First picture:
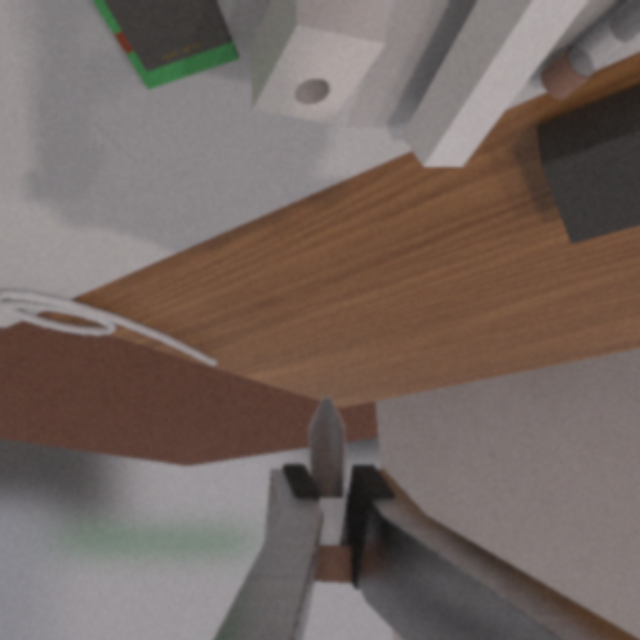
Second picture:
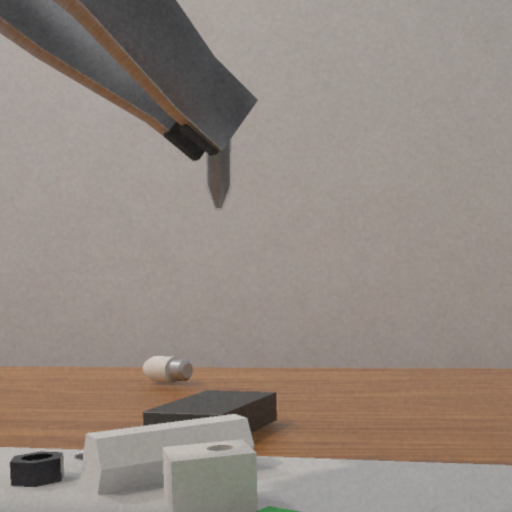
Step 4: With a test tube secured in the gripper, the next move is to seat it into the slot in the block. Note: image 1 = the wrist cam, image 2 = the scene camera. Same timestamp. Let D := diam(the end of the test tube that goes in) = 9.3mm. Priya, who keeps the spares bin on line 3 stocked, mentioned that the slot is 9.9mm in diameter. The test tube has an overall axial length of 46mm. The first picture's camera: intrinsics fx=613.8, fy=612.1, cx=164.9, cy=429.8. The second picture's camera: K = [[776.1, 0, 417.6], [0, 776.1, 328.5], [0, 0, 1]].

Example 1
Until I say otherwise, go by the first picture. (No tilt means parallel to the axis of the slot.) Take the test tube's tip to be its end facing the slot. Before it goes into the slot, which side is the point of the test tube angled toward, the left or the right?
It's angled toward the right.
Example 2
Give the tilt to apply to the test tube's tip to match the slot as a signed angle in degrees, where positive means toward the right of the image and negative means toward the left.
-3°
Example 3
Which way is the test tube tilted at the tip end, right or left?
Right
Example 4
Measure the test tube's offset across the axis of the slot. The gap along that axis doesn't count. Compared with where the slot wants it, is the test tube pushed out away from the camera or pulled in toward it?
Pushed out
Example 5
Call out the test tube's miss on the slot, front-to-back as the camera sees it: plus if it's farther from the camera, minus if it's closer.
+2 mm
